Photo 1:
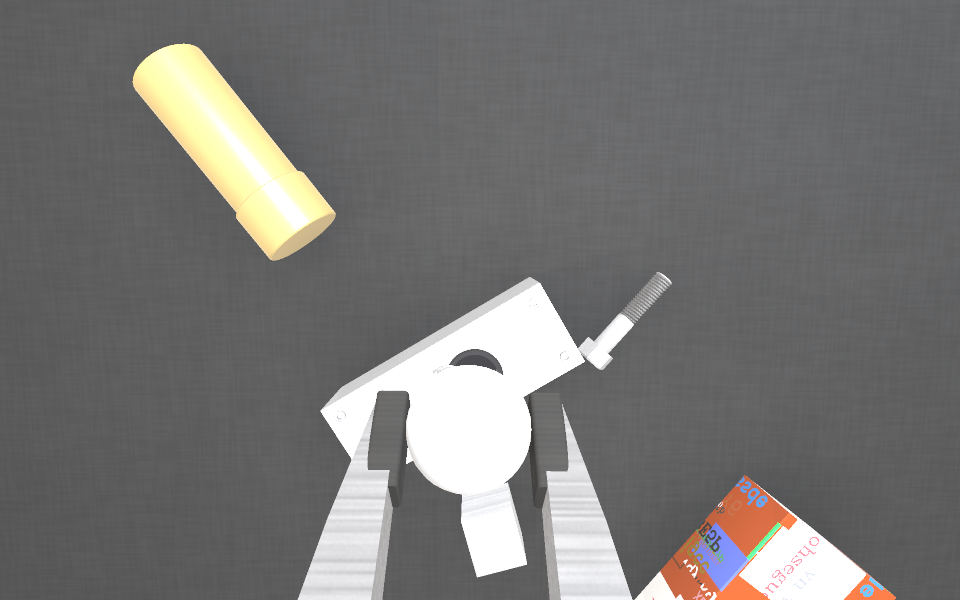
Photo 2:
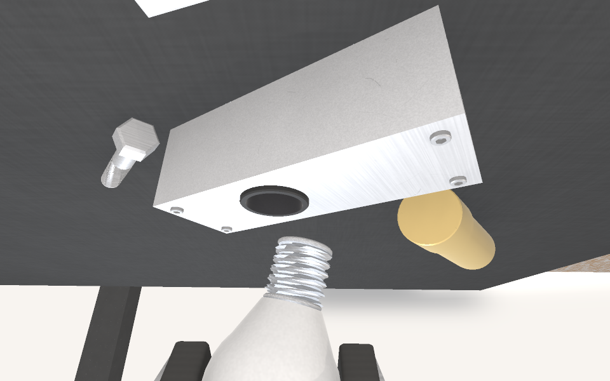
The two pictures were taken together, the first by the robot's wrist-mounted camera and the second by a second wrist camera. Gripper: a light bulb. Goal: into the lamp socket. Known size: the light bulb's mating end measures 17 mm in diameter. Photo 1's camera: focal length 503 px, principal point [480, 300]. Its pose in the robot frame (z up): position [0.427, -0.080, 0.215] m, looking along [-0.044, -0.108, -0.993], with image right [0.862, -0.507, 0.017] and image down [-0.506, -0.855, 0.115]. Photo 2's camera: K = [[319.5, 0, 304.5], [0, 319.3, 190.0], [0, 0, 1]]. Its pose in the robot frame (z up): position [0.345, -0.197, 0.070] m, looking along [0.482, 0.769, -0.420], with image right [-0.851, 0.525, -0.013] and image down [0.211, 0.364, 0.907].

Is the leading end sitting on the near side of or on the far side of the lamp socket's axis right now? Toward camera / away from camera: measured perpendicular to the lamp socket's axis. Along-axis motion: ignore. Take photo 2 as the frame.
Near side

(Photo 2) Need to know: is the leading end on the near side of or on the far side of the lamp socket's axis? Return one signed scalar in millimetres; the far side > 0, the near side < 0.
-0.6

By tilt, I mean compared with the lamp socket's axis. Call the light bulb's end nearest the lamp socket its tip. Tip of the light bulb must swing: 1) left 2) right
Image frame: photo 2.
1

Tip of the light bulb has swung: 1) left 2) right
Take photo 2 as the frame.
2

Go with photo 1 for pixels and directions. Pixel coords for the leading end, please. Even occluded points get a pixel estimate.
[446, 388]

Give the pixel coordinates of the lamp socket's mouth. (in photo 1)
[474, 378]

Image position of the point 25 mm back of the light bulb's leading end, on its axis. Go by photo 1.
[460, 412]

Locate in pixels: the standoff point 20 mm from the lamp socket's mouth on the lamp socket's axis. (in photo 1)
[475, 394]

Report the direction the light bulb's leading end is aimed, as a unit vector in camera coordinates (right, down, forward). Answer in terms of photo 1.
[-0.22, -0.12, 0.97]

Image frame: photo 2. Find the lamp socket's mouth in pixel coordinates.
[274, 205]

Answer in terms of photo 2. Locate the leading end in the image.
[305, 245]

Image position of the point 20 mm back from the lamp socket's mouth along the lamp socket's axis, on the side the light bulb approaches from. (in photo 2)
[270, 270]

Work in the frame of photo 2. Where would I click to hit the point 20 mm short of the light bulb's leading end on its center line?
[289, 316]

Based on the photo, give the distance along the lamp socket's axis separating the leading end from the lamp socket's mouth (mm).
12.8 mm

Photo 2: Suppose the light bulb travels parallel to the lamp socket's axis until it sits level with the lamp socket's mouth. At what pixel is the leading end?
[305, 205]

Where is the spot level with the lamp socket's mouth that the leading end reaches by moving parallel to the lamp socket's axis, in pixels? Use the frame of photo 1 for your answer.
[448, 378]
